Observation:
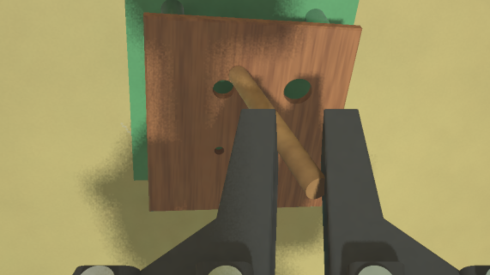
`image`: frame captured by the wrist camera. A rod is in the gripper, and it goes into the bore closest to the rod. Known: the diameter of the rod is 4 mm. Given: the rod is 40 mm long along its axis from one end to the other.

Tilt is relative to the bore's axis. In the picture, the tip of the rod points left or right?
left
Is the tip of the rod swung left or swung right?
It's swung left.
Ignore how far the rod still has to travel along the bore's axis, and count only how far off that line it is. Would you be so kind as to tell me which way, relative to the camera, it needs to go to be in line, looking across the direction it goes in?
Away from the camera
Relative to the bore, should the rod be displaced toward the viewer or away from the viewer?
Away from the viewer
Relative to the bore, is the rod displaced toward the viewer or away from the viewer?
Toward the viewer
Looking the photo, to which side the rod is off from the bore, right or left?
Right
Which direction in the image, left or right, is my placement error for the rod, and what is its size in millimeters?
Right, 3.5 mm
